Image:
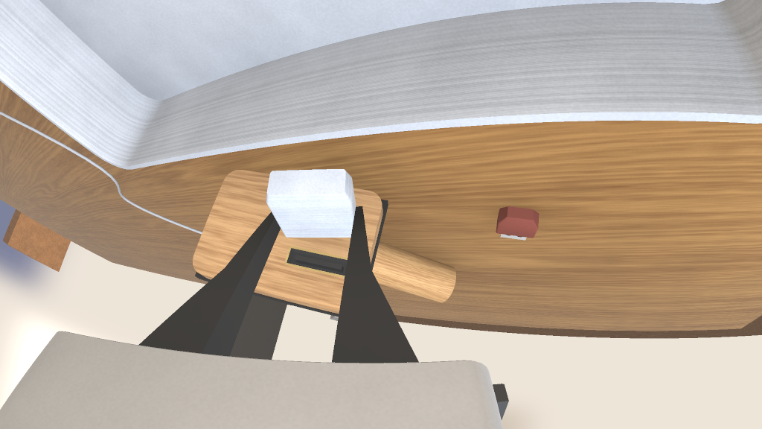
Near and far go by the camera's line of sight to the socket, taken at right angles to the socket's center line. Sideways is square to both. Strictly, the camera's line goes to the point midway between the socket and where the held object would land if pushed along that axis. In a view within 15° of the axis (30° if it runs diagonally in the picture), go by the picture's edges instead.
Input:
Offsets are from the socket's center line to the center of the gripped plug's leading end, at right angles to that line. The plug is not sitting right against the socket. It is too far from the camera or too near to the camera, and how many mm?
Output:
Too far from the camera, by 12 mm.
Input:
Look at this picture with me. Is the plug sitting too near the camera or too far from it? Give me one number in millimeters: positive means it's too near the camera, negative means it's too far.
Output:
-12 mm
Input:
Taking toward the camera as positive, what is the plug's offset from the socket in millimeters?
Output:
-12 mm
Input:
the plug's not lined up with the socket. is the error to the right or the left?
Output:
to the right
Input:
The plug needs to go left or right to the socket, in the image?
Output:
Left
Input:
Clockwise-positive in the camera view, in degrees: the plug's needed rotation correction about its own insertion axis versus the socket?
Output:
13°
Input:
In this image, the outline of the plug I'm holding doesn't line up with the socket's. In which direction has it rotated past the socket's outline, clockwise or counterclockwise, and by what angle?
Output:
Counterclockwise, 13°.
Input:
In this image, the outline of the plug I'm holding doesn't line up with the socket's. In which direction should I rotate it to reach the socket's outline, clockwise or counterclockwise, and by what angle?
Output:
Clockwise, 13°.
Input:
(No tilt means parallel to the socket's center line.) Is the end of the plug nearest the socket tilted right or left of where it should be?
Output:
left
